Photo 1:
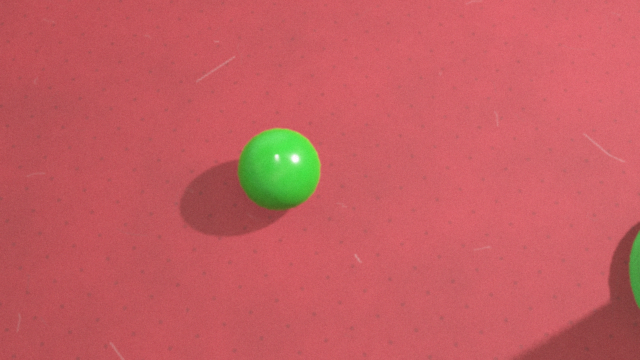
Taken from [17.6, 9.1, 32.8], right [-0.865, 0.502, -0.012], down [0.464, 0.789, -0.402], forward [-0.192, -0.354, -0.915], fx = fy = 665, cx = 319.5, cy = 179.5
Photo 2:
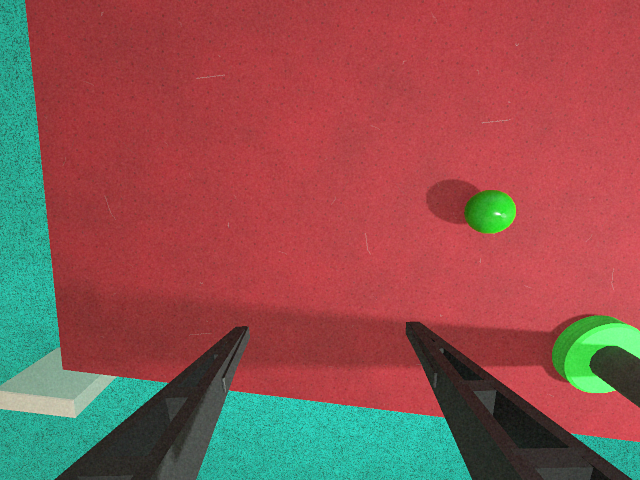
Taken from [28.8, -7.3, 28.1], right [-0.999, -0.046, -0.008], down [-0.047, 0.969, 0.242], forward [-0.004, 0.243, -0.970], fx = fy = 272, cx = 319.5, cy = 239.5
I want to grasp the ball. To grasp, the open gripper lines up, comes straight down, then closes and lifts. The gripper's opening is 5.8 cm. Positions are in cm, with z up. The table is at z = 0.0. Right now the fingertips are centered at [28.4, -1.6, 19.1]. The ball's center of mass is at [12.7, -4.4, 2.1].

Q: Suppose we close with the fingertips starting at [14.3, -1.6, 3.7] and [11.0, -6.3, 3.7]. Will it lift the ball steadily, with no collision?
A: No.
